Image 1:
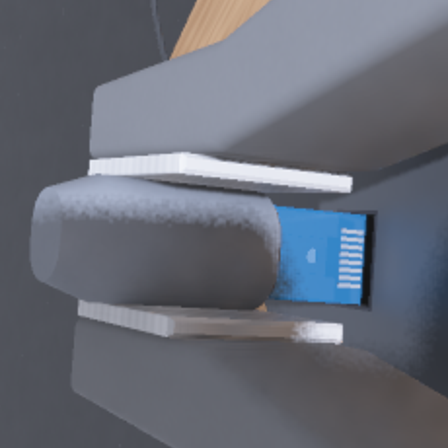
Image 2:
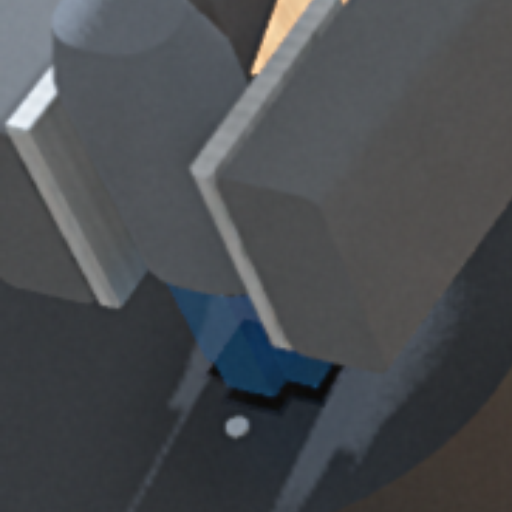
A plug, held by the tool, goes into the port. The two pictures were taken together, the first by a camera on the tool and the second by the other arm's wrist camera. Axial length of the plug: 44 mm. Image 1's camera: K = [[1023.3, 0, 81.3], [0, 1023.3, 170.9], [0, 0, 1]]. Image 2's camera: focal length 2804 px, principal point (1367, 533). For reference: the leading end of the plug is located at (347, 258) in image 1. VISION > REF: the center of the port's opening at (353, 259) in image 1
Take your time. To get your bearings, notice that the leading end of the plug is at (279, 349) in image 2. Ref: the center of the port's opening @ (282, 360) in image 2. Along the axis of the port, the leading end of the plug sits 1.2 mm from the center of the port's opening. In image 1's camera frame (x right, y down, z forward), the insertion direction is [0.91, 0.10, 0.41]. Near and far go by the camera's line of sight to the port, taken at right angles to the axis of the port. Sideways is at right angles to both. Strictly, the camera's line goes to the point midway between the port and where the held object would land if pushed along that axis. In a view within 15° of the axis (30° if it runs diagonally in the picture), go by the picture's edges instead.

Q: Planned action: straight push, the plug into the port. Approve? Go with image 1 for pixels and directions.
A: Yes. It's lined up and straight, so push it straight in.

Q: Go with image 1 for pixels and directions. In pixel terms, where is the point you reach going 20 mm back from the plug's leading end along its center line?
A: (220, 248)

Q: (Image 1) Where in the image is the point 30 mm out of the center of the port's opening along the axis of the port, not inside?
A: (157, 243)

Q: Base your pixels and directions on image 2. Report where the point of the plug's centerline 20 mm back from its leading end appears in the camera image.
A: (211, 208)

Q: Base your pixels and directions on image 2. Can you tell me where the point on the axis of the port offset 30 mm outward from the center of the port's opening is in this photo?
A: (178, 143)

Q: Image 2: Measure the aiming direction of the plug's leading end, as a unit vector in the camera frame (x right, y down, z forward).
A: [-0.01, 0.58, 0.81]

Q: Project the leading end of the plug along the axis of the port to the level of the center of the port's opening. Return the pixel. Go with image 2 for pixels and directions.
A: (283, 357)

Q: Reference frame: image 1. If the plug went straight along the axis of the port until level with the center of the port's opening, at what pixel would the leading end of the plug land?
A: (355, 259)
